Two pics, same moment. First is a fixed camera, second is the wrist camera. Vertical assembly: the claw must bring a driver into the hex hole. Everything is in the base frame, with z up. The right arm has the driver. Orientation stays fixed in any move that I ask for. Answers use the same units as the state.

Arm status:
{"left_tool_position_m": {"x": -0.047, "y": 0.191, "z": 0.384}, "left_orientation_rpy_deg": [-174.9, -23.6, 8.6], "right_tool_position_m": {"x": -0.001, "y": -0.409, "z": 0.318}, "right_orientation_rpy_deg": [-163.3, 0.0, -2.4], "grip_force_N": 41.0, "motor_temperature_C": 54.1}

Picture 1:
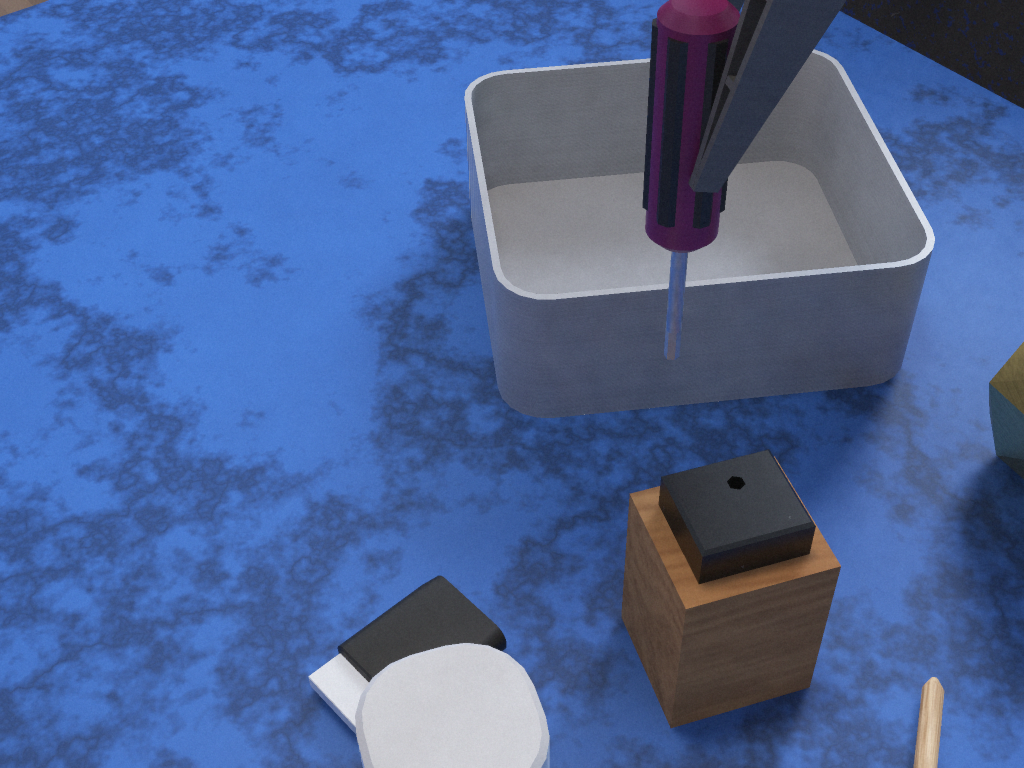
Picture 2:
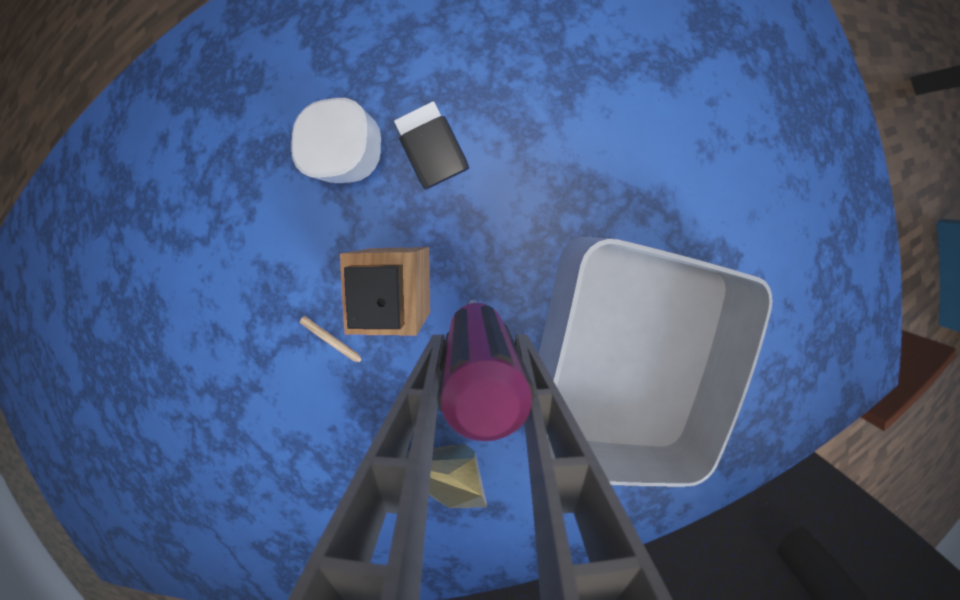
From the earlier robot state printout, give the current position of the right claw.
{"x": -0.001, "y": -0.409, "z": 0.318}
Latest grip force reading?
41.0 N
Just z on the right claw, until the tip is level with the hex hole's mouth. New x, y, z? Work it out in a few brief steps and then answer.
Now at {"x": -0.001, "y": -0.409, "z": 0.318}
Move by {"x": 0.000, "y": 0.000, "z": -0.005}
x: -0.001 + 0.000 = -0.001
y: -0.409 + 0.000 = -0.409
z: 0.318 - 0.005 = 0.313
=> {"x": -0.001, "y": -0.409, "z": 0.313}
